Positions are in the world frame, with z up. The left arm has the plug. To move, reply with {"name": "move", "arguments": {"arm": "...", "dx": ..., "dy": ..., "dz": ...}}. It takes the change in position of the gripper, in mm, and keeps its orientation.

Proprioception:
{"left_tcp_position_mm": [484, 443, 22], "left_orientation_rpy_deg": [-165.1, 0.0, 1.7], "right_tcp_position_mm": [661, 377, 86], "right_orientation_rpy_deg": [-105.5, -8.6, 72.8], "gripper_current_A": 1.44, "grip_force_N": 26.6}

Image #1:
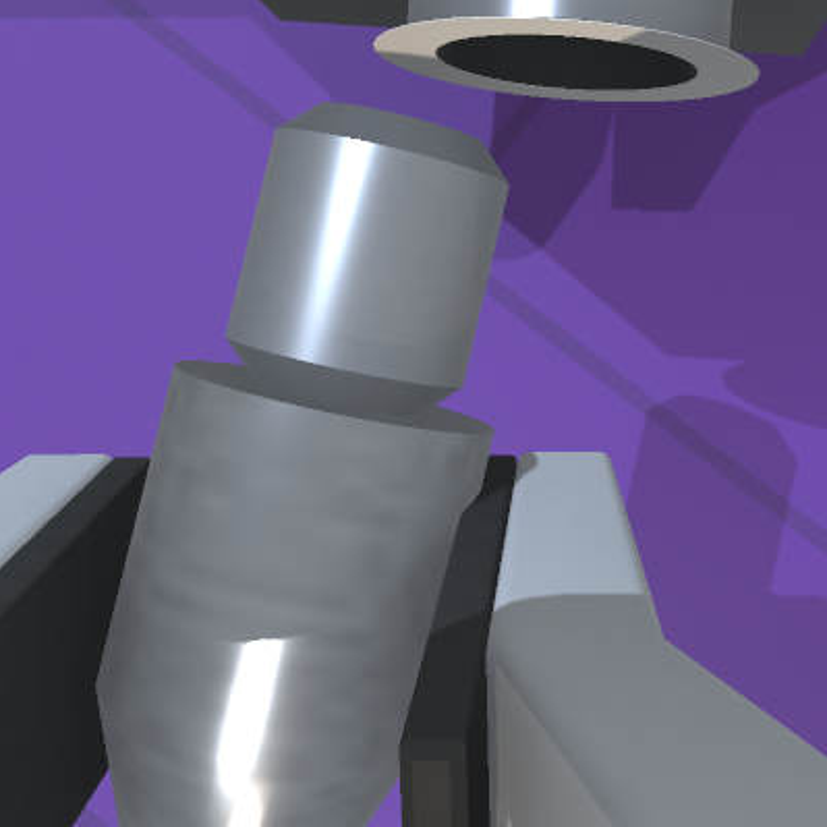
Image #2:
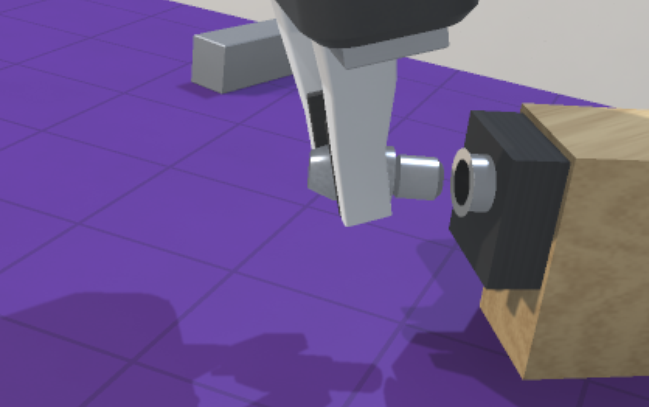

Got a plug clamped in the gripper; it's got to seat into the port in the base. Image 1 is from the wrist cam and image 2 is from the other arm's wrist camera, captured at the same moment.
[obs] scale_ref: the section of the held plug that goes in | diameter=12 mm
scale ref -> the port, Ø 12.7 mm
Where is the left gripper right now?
[484, 443, 22]
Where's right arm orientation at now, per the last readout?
[-105.5, -8.6, 72.8]
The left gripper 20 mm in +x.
{"name": "move", "arguments": {"arm": "left", "dx": 20, "dy": 0, "dz": 0}}
